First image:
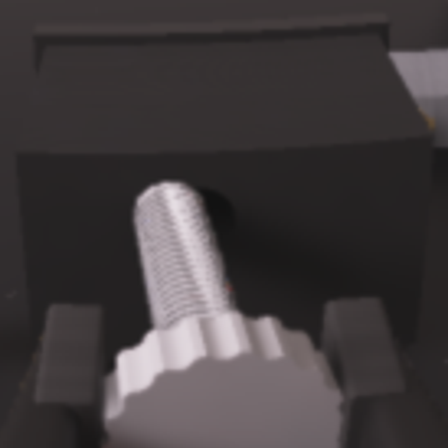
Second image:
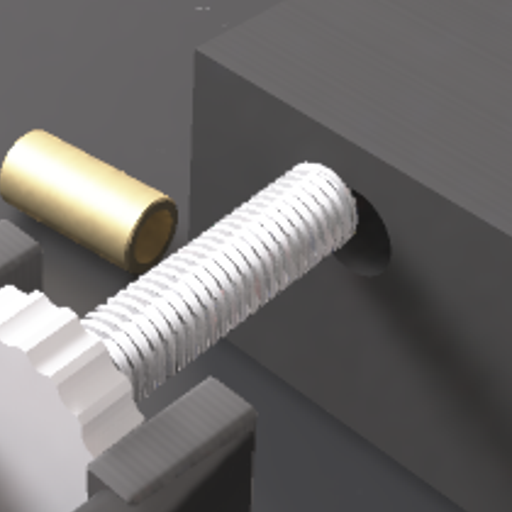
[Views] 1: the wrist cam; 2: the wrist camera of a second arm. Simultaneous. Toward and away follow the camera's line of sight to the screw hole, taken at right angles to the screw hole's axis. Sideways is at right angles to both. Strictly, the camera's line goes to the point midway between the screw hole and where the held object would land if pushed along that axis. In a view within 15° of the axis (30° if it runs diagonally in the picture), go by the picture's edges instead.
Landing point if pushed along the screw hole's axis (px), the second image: (327, 199)
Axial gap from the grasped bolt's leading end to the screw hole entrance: 0.7 mm
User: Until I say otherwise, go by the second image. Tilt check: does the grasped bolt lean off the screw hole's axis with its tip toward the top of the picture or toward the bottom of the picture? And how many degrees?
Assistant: Up, 3 degrees
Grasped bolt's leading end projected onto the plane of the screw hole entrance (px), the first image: (169, 208)
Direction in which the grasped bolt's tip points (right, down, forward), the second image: [0.67, -0.33, 0.67]
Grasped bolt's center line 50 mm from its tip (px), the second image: (67, 392)
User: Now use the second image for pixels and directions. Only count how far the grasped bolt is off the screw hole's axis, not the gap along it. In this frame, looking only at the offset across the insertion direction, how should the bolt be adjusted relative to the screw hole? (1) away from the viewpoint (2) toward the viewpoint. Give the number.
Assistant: 2
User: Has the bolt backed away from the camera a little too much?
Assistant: Yes
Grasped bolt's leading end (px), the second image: (323, 202)
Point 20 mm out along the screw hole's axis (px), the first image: (201, 285)
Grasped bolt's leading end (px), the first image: (169, 210)
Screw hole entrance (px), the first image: (197, 218)
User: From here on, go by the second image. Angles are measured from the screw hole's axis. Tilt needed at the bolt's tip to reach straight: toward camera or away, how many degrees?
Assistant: Toward, 5°
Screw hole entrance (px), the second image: (352, 230)
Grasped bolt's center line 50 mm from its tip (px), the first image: (213, 390)
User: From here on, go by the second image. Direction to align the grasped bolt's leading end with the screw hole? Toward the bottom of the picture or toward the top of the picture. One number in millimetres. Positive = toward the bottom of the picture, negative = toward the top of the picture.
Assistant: 5.0
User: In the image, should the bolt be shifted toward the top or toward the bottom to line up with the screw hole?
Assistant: Toward the bottom
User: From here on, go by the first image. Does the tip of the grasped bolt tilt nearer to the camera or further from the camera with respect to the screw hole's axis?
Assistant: Further
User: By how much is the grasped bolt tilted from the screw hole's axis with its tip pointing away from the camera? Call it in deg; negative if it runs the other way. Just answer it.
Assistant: 2
